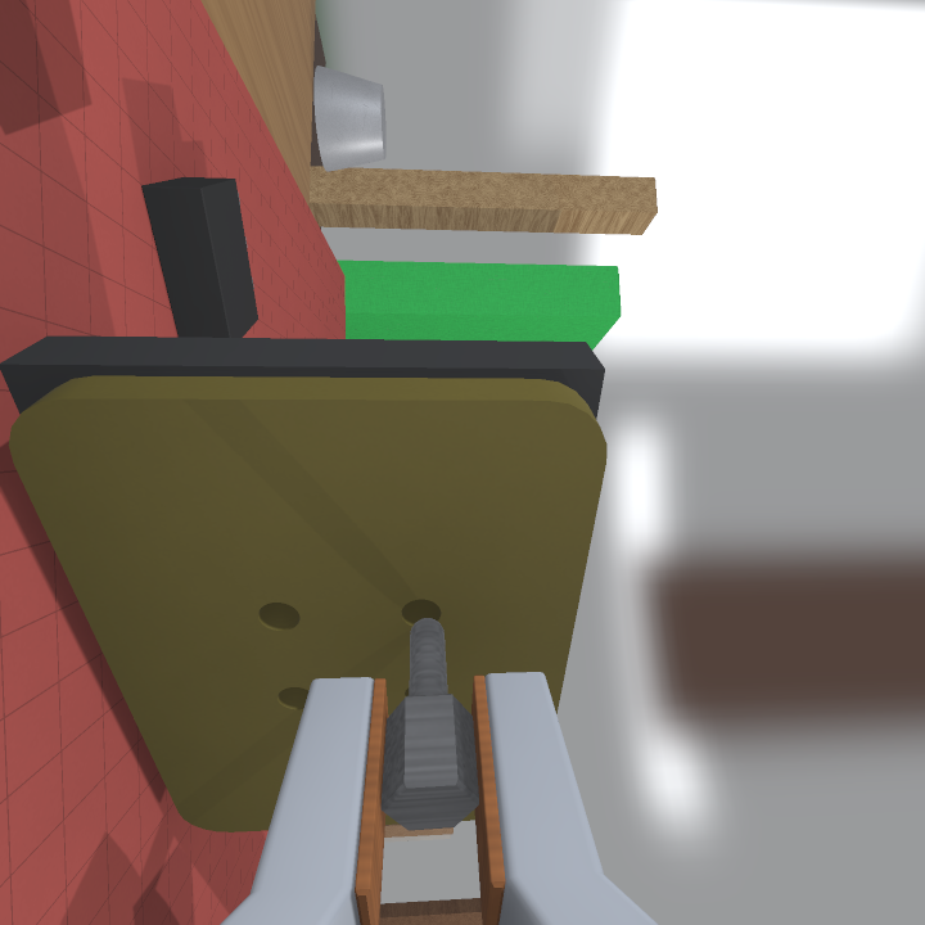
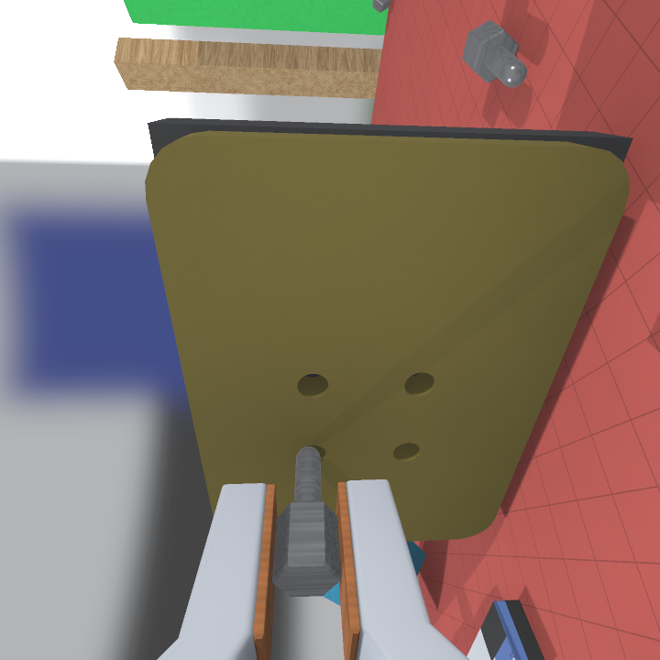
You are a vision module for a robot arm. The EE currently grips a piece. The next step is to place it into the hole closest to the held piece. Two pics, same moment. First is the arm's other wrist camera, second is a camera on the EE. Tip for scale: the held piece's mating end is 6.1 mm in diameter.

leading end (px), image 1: [426, 622]
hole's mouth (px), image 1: [421, 613]
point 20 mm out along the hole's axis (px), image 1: [419, 715]
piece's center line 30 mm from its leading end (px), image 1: [431, 793]
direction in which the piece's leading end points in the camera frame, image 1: [-0.08, -0.53, 0.84]
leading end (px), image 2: [308, 449]
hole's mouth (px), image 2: [312, 454]
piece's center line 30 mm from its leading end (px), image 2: [306, 571]
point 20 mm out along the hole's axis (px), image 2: [313, 527]
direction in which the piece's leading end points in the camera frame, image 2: [-0.04, -0.53, 0.85]
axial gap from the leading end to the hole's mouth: 0.2 mm
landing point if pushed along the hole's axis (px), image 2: [308, 449]
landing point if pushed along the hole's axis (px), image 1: [426, 621]
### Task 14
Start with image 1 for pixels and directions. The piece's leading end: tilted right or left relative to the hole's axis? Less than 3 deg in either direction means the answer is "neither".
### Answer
neither
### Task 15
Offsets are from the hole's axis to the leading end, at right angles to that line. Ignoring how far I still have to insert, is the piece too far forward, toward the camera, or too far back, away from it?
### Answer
It's too far back.
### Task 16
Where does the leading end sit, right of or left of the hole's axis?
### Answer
right
